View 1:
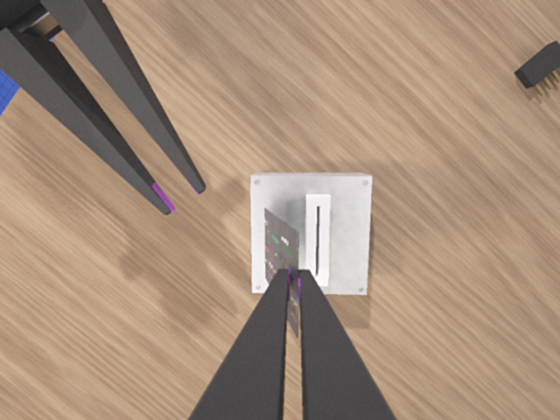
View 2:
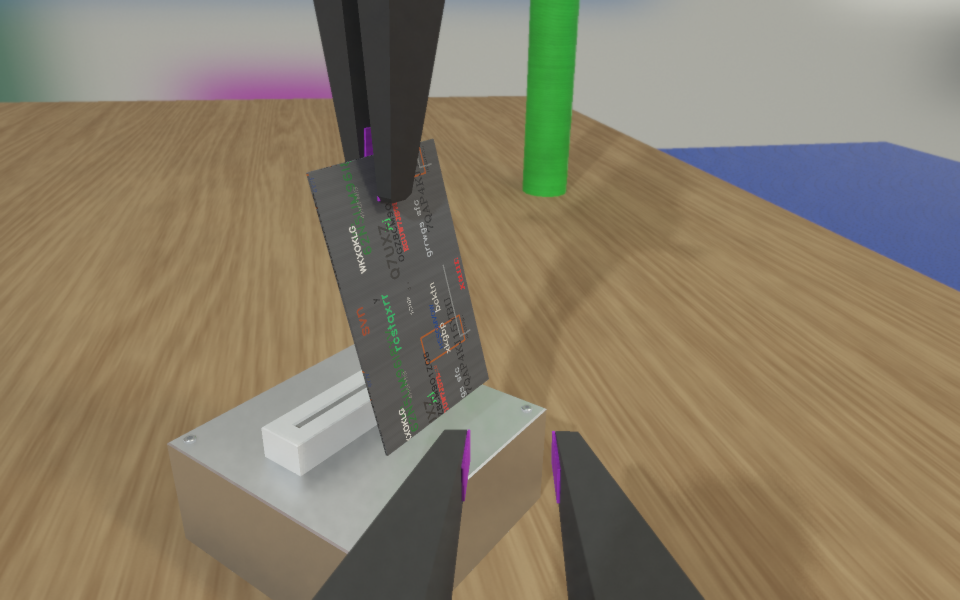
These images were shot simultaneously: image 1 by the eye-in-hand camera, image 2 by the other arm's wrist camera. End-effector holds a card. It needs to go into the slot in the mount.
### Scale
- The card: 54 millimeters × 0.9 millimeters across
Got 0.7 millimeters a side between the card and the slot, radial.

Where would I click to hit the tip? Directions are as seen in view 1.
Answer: (265, 243)
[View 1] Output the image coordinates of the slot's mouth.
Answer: (317, 242)
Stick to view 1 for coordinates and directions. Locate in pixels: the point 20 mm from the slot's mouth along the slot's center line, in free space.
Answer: (319, 249)
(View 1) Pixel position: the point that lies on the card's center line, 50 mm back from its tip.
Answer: (280, 263)
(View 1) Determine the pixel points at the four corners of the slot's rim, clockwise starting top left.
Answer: (316, 206), (320, 206), (318, 277), (315, 276)
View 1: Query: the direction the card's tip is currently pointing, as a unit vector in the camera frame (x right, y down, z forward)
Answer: [-0.23, -0.14, 0.96]
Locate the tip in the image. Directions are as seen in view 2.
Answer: (442, 414)
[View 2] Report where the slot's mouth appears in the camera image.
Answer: (355, 390)
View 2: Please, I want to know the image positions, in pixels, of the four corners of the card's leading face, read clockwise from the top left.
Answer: (389, 453), (485, 380), (487, 381), (391, 454)
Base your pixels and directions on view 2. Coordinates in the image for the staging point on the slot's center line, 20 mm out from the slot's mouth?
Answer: (352, 341)
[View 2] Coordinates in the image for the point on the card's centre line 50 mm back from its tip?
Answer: (405, 269)
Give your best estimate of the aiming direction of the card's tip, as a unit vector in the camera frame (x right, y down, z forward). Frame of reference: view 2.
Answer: [0.21, 0.94, 0.27]
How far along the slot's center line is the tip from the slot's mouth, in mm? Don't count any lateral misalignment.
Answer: 6 mm
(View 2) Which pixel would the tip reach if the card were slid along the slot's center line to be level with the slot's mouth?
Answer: (442, 428)
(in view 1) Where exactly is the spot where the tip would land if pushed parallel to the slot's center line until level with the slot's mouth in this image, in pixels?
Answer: (265, 241)
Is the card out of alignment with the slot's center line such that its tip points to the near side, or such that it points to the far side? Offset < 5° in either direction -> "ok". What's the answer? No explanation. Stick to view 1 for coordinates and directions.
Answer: ok
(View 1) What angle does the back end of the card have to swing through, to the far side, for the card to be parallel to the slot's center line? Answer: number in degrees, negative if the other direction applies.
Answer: +1.3
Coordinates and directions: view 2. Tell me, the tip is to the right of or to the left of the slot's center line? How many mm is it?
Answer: right, 29 mm
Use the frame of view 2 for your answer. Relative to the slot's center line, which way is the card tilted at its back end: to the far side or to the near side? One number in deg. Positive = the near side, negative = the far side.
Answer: -10.3
